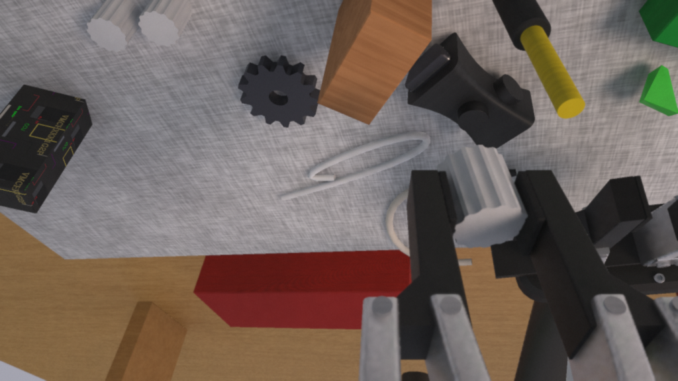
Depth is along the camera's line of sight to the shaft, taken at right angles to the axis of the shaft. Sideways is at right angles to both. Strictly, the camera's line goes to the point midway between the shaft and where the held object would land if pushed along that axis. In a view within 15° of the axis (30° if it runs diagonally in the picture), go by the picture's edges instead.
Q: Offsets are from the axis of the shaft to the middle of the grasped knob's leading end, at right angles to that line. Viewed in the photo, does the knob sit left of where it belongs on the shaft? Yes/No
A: Yes

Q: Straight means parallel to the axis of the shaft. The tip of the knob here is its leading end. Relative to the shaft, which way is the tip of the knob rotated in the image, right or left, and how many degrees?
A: Left, 2 degrees

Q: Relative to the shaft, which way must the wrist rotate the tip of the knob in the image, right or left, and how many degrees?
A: Right, 2 degrees

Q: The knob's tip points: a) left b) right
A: a

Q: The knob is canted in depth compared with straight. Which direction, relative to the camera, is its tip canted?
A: Toward the camera
